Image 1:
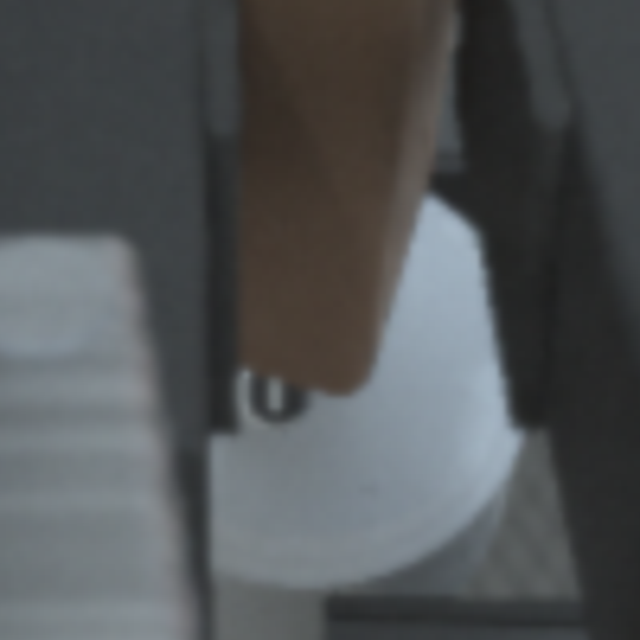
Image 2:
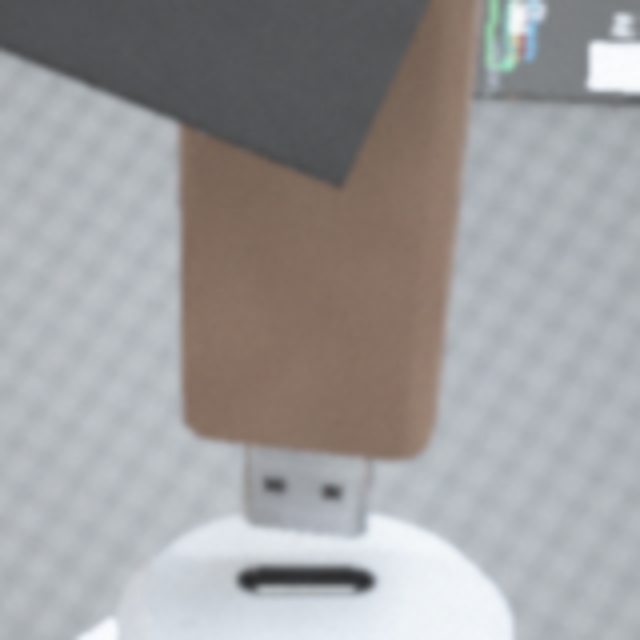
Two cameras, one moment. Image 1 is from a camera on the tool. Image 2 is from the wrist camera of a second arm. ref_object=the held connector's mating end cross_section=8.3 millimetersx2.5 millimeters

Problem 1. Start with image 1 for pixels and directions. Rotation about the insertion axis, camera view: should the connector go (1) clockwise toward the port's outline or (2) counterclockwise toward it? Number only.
2
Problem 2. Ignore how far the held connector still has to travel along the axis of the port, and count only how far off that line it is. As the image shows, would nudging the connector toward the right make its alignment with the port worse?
Yes
